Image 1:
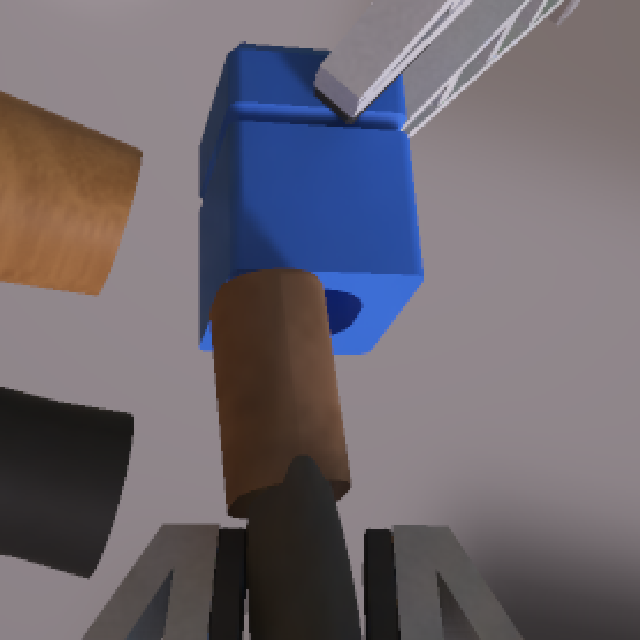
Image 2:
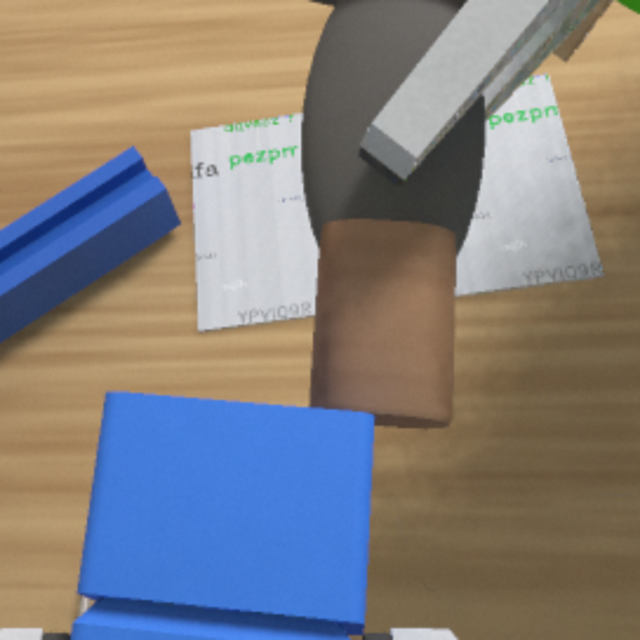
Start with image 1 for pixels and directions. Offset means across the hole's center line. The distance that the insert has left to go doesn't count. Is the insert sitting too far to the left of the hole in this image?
Yes
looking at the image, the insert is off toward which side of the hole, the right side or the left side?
the left side
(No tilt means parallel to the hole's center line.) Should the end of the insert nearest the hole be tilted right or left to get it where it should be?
right
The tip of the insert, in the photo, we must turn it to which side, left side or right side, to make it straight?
right
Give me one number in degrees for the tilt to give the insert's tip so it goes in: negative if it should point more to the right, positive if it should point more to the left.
-4.5°
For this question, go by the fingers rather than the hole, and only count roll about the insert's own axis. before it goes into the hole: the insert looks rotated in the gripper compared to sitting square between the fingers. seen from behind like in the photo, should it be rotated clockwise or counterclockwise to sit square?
counterclockwise
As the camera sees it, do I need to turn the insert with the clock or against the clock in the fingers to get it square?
against
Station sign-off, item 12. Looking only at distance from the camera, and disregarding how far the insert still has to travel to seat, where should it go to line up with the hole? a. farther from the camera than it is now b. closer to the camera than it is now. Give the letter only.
a
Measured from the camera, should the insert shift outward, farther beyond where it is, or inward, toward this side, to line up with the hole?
Outward
